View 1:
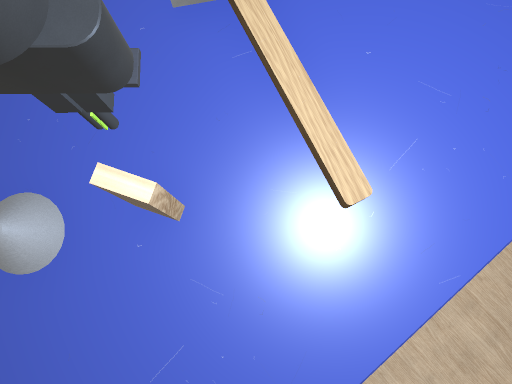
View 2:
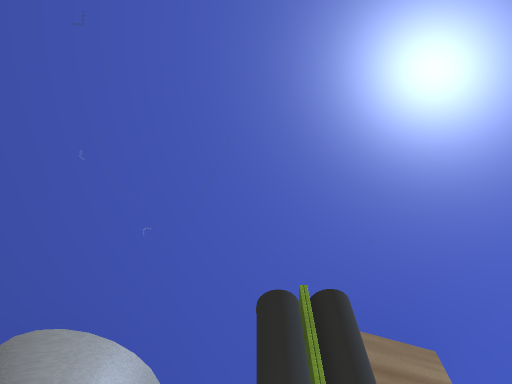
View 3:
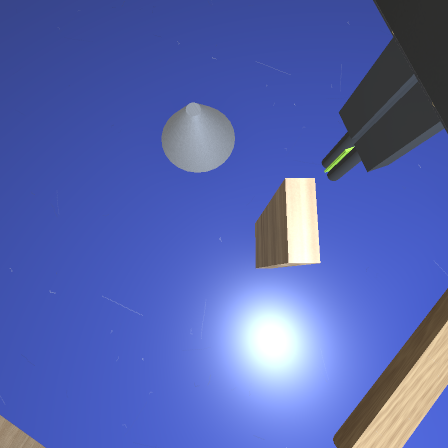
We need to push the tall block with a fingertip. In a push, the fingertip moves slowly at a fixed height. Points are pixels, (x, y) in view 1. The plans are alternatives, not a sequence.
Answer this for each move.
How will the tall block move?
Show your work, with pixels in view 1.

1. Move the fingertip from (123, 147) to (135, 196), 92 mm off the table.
Center of mass: (145, 196)
The push is 92 mm up, and the edge of the base is 9 mm past the center of mass.
Tipping takes table friction over about 0.1, and most tables have more.
Answer: It starts to tip over.

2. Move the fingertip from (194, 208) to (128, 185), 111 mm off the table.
Center of mass: (145, 196)
The push is 111 mm up, and the edge of the base is 21 mm past the center of mass.
Tipping takes table friction over about 0.2, and most tables have more.
Answer: It starts to tip over.
